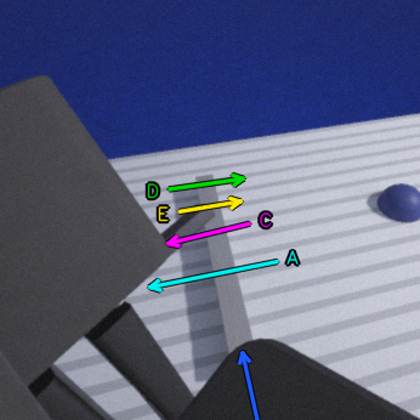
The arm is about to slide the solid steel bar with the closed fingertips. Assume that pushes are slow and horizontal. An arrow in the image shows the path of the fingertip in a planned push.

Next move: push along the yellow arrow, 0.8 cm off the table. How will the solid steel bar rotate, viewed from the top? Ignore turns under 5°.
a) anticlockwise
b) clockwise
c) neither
b
